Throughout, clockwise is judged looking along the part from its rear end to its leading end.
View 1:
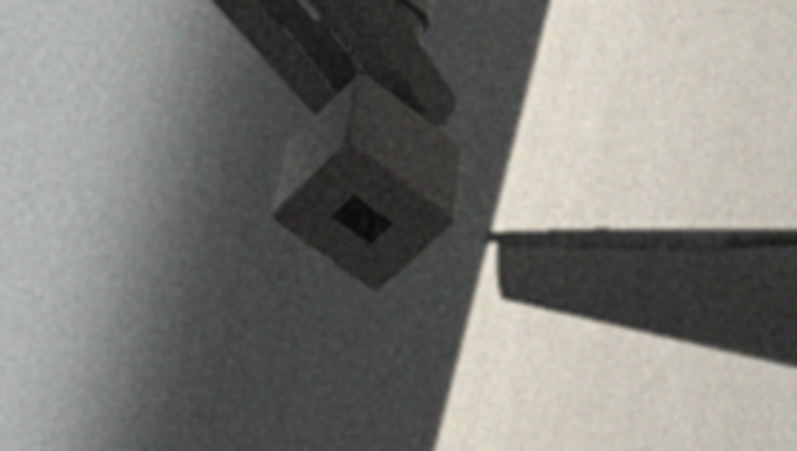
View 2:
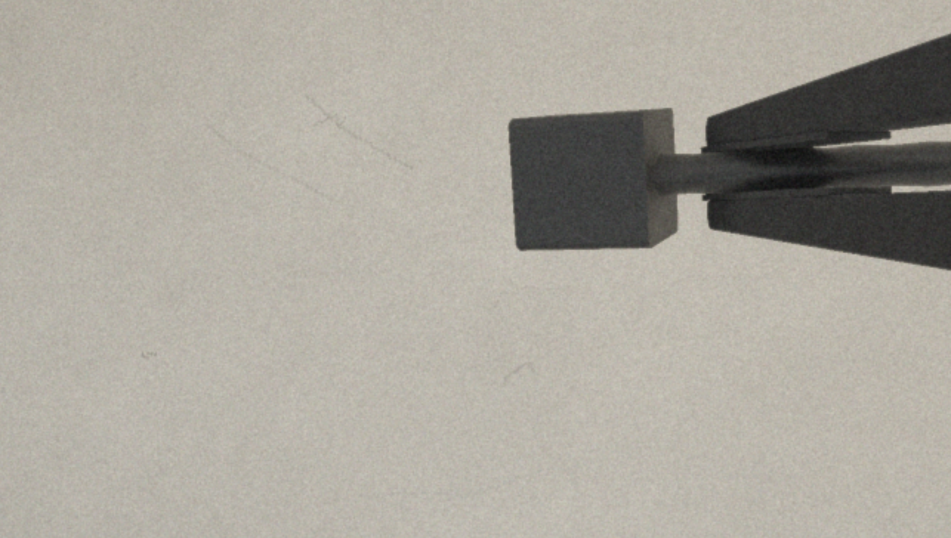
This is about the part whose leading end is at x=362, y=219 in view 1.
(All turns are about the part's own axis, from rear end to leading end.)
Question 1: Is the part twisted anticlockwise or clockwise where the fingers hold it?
Anticlockwise

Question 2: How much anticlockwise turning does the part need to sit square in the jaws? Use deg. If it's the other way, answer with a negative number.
-6
